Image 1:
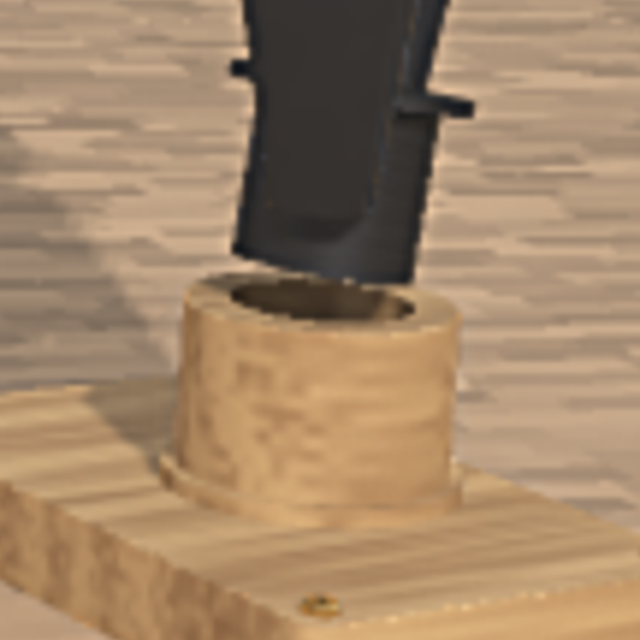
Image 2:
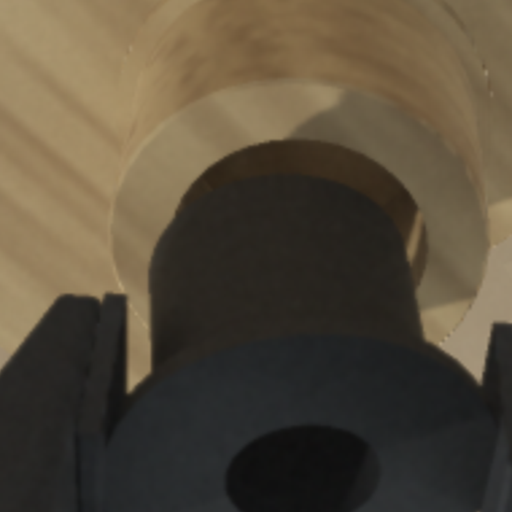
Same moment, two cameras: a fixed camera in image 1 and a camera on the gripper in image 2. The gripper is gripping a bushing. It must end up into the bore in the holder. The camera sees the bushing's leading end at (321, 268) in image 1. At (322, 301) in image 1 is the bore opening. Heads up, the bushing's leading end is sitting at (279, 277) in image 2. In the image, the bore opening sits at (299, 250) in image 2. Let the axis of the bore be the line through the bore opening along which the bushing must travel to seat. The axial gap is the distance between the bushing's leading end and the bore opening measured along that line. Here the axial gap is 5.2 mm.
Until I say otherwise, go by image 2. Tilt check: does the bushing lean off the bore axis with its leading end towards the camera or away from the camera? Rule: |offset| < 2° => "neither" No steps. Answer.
towards
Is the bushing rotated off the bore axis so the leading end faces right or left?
left
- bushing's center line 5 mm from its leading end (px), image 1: (327, 233)
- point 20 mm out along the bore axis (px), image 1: (330, 163)
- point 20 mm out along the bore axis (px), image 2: (293, 373)
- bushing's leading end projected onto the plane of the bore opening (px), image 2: (281, 248)
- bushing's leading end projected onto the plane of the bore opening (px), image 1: (319, 303)
